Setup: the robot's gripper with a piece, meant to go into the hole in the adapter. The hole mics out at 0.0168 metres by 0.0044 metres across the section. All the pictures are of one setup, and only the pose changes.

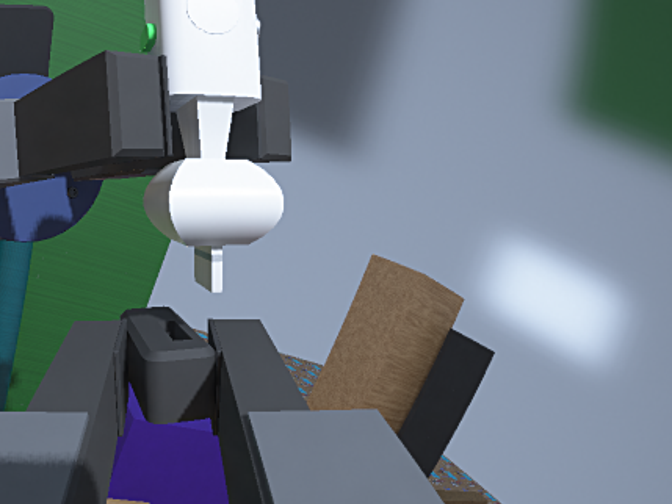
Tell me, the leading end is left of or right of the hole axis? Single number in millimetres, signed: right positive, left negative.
+8.0

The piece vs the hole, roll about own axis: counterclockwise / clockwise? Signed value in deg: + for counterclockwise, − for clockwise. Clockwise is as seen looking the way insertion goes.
-1.2

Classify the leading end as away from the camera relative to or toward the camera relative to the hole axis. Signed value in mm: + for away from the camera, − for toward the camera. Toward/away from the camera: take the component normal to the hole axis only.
-0.8

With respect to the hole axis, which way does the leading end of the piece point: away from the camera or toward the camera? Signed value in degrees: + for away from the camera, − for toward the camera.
0.0

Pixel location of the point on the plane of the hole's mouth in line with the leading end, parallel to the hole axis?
[207, 330]

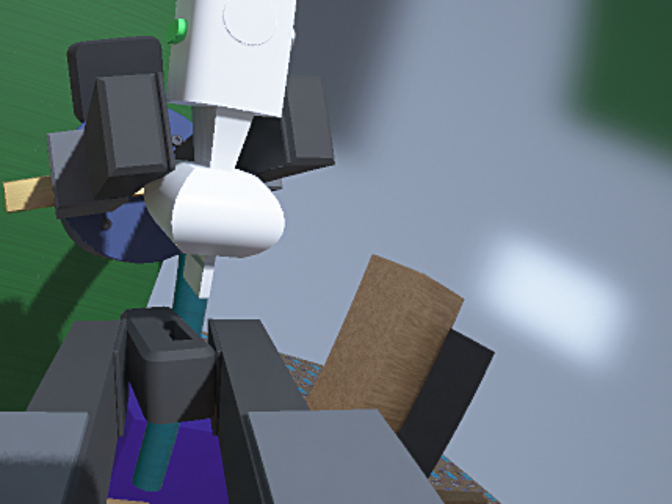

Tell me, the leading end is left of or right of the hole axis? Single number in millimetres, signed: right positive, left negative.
+5.2

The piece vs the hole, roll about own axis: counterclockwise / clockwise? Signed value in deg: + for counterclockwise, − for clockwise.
0.0

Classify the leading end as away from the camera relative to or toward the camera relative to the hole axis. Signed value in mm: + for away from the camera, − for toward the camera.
+1.8

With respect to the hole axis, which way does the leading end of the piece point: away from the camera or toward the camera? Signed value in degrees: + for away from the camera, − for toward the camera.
+8.1

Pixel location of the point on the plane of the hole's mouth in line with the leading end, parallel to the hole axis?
[195, 327]
